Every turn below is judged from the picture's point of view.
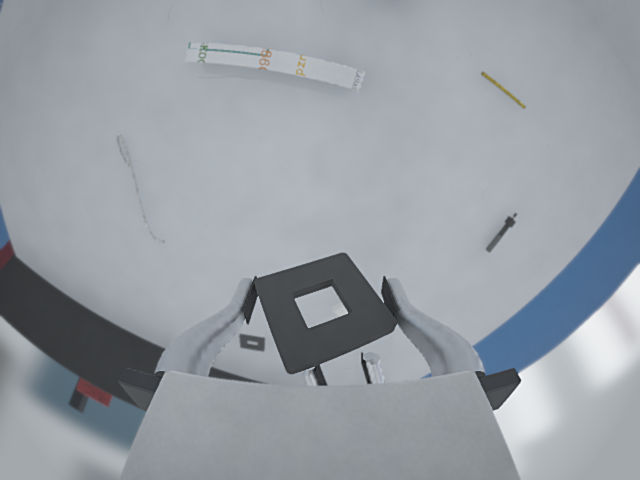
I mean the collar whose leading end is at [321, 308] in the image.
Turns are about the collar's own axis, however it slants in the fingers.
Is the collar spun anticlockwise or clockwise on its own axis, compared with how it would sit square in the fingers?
Anticlockwise
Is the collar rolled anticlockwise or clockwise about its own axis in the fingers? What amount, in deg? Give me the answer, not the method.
Anticlockwise, 24 degrees
